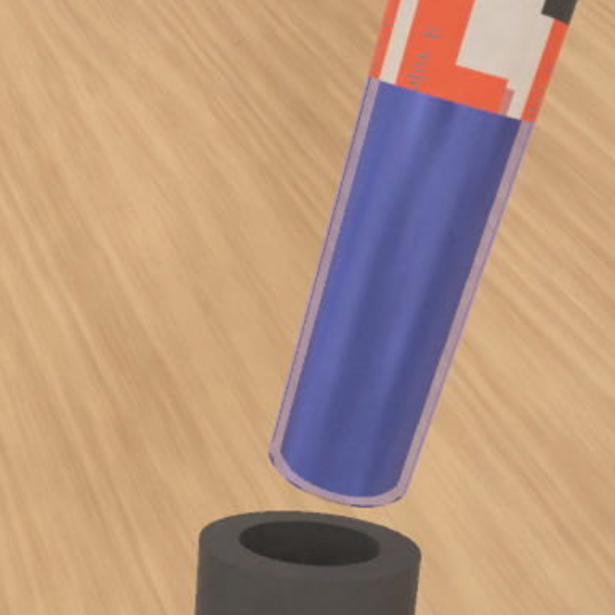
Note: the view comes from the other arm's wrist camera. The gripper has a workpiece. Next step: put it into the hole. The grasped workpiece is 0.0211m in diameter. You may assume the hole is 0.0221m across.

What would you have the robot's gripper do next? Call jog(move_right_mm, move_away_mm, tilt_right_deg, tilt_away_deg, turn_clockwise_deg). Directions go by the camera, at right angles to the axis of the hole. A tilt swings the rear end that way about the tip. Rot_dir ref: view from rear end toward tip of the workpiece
jog(-3.1, 4.0, -11, 13, 0)

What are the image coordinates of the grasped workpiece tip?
[336, 473]

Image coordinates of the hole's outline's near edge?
[307, 565]

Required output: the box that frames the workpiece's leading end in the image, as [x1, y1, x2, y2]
[274, 442, 398, 507]

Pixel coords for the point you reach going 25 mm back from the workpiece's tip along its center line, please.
[385, 313]

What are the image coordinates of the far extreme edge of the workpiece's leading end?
[340, 447]

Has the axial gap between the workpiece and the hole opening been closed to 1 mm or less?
no

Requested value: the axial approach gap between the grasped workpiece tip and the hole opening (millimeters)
12

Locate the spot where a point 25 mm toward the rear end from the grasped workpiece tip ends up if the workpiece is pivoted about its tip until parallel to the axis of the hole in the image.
[351, 301]

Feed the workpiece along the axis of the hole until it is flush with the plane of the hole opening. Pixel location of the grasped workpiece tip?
[329, 551]
